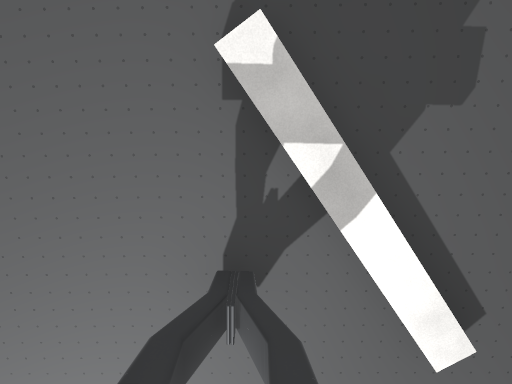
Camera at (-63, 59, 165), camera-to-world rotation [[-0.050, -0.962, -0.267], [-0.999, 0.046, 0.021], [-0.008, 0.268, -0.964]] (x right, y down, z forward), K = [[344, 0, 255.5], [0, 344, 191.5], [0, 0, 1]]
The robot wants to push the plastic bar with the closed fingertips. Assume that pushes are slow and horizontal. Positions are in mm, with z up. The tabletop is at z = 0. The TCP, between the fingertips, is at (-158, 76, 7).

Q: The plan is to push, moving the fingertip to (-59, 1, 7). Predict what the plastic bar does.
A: It slides, and turns clockwise by about 35° (seen from above).

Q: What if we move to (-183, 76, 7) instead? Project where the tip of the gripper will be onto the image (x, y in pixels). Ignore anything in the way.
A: (238, 329)

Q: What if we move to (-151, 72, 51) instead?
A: (237, 331)
